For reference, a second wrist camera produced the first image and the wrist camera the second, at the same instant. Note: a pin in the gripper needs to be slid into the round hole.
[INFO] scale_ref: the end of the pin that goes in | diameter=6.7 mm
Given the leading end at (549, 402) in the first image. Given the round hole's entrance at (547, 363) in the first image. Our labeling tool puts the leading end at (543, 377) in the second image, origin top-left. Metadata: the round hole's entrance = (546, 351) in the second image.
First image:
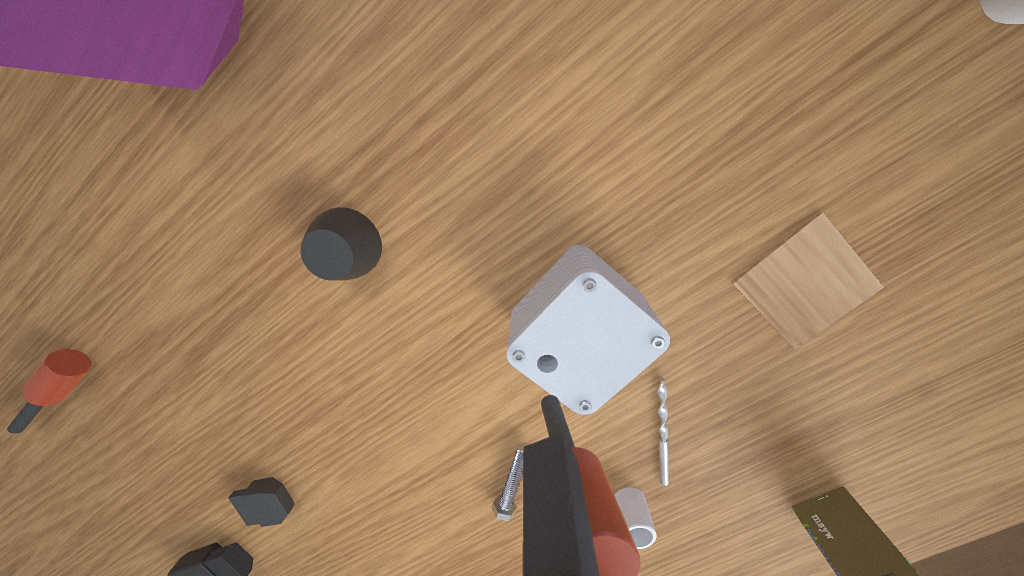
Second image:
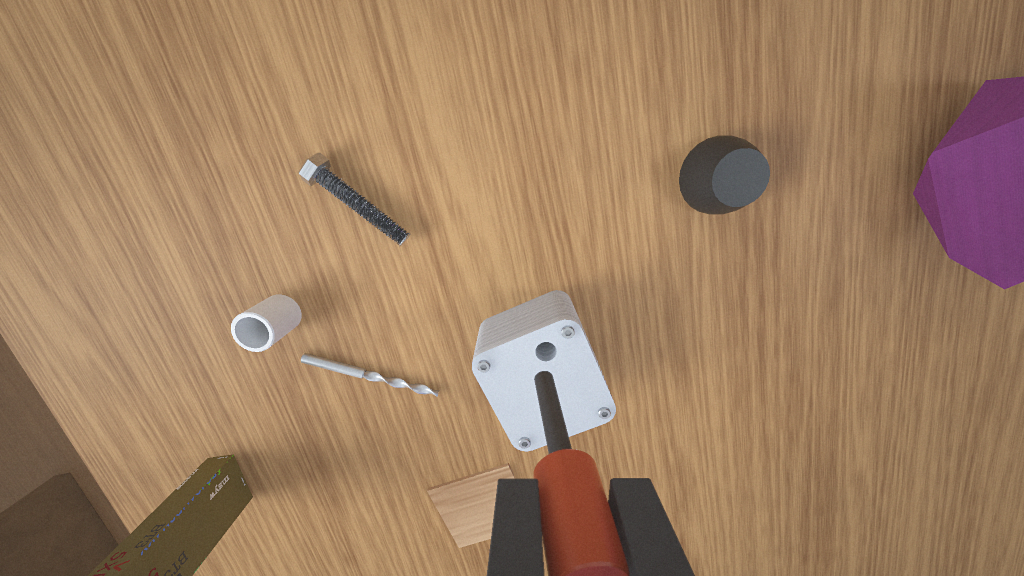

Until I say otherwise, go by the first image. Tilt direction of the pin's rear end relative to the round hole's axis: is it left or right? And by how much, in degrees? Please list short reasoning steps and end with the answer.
Leading end at (549, 402)
50 mm back along its center line: (581, 507)
If it were straight, that would be at (558, 532)
The difference has a component of 24.4 px right
At about 4.15 px/mm, that's 24.4 / 4.15 = 5.9 mm
Its rear end leans asin(5.9 / 50) = 7° that way, so its leading end points left
Final answer: 7° right
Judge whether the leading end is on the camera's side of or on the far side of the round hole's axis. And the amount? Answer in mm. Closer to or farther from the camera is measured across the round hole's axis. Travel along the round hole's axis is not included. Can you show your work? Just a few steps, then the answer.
The first image: leading end at (549, 402), round hole at (547, 363)
The second image: leading end at (543, 377), round hole at (546, 351)
Let g be the gap along the axis, d the offset away from the first image's camera, and s the offset to the right in the first image
s ≈ 0.0 mm
In the first image it looks 13.8 mm out along the axis: 0.54 g + 0.84 d = 13.8
In the second image it looks 8.8 mm out along the axis: 0.46 g - 0.44 d + 0.77 s = 8.8
Solving: g = 21.6 mm, d = 2.6 mm
Final answer: 2.6 mm to the far side
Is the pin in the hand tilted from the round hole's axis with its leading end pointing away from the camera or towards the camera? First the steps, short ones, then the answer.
Leading end at (549, 402)
50 mm back along its center line: (581, 507)
If it were straight, that would be at (558, 532)
The difference has a component of 20.9 px towards the camera
At about 2.97 px/mm, that's 20.9 / 2.97 = 7.0 mm
Its rear end leans asin(7.0 / 50) = 8° that way, so its leading end points away from the camera
Final answer: Away
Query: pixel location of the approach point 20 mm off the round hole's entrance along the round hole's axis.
(549, 394)
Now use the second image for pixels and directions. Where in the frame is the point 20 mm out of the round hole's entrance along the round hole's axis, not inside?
(549, 377)
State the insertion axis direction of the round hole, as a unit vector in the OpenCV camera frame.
[0.01, -0.30, 0.95]
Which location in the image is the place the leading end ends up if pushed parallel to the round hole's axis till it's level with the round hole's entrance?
(540, 349)
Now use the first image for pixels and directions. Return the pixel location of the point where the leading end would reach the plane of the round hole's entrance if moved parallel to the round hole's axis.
(547, 369)
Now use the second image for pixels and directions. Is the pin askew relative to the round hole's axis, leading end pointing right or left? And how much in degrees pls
4° left
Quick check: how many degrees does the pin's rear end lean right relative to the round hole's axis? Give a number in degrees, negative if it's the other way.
+4
